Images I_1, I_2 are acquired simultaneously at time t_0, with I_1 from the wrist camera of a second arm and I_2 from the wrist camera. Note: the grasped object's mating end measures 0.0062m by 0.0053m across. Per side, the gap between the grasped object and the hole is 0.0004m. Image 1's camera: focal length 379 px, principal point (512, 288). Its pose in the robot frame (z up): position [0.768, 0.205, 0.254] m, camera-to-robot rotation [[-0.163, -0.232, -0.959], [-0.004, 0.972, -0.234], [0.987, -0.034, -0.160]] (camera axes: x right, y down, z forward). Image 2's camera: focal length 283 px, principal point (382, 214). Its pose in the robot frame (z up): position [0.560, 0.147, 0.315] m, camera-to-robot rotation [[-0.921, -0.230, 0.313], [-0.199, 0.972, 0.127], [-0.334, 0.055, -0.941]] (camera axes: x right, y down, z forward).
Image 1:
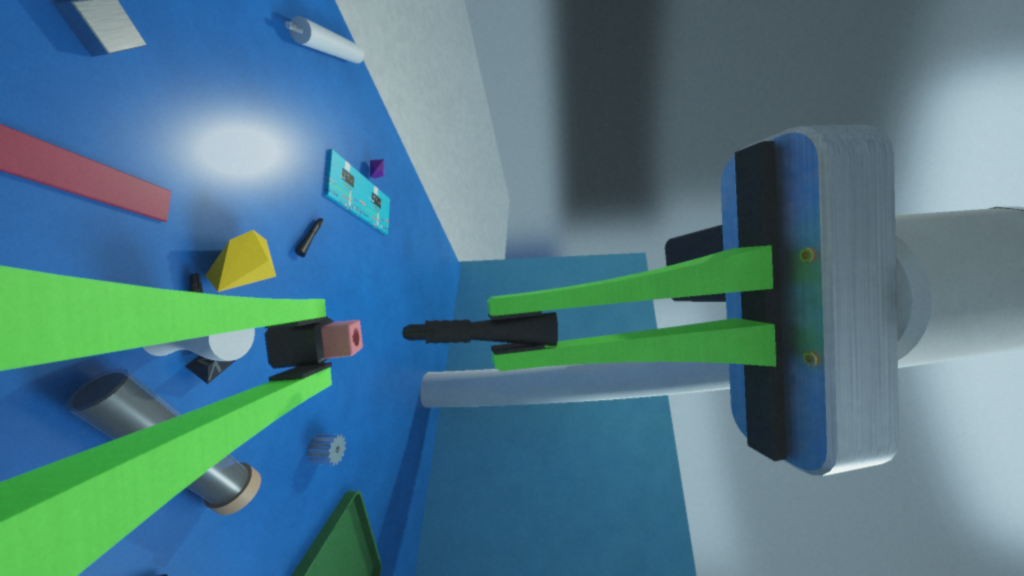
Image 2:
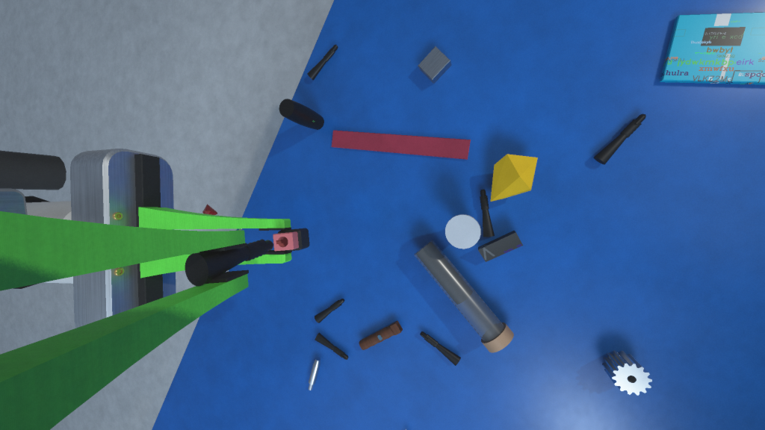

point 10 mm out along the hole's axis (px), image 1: (388, 333)

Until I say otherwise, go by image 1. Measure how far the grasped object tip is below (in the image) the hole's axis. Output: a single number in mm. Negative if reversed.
0.0
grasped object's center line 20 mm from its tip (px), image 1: (466, 331)

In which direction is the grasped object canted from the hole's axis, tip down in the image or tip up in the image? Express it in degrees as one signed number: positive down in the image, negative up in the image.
-4

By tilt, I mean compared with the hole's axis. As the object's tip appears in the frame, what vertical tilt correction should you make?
Tip tilted down
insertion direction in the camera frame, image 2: [0.08, 0.00, 1.00]
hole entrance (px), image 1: (356, 337)
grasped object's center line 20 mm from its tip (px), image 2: (246, 252)
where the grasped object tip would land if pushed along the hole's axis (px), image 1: (356, 337)
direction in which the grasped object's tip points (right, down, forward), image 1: [-1.00, 0.02, -0.07]

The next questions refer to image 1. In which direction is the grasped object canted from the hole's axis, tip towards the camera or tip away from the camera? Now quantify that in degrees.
1° away
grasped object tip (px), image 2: (270, 244)

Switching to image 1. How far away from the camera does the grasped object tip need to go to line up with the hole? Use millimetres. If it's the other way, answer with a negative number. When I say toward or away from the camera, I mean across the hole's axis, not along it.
0.2
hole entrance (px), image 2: (282, 241)
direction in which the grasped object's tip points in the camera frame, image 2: [0.11, -0.07, 0.99]
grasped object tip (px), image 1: (403, 332)
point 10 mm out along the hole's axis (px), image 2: (274, 243)

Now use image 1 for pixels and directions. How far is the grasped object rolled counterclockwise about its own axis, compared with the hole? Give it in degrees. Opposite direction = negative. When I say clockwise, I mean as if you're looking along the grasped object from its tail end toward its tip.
-1
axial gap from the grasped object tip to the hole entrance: 14.7 mm
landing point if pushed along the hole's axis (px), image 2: (282, 241)

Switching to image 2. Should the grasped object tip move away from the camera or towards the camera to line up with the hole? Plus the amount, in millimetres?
0.2 mm towards
